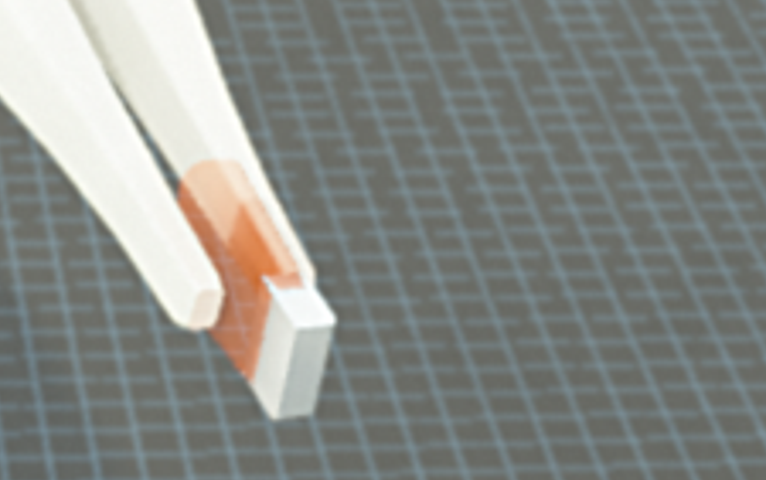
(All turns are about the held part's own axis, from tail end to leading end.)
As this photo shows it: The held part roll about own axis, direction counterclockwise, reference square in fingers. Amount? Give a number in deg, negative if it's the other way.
4.0
